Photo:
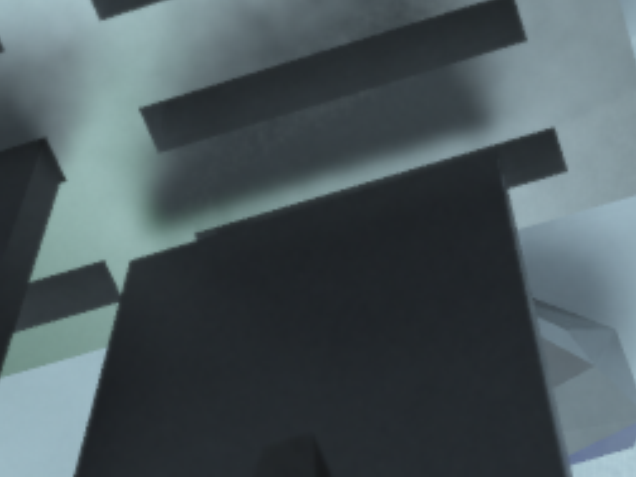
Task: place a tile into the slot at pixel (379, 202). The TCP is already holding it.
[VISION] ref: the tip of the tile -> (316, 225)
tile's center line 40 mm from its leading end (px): (311, 387)
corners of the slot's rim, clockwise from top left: (193, 233), (554, 126), (568, 171), (212, 275)
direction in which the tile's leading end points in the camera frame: [0.01, -0.38, 0.93]
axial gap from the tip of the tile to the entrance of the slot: 9.4 mm
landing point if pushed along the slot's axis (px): (316, 192)
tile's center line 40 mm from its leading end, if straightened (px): (316, 401)

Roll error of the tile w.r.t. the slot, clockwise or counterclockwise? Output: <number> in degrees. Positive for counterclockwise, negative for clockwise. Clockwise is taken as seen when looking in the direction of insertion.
0

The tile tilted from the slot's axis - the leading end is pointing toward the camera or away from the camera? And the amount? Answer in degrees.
away, 3 deg

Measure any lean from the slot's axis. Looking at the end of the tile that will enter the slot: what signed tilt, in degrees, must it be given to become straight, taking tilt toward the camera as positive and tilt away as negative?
3°

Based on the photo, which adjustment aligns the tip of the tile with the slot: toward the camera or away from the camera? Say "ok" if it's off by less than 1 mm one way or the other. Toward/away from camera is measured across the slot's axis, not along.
away

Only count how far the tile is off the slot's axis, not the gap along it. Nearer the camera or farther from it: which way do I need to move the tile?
Farther from it.
